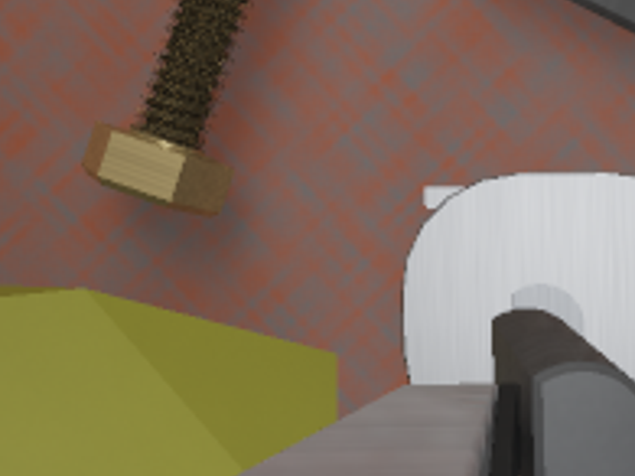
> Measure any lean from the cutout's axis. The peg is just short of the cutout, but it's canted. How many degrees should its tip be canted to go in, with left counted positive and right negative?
-6°
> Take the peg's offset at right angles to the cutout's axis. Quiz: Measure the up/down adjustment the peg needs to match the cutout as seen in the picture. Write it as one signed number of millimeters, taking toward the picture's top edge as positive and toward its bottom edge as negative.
-1 mm
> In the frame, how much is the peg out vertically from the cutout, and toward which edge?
1 mm, toward the top edge
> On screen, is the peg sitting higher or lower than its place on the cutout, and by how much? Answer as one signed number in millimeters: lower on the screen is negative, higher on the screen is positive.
+1 mm
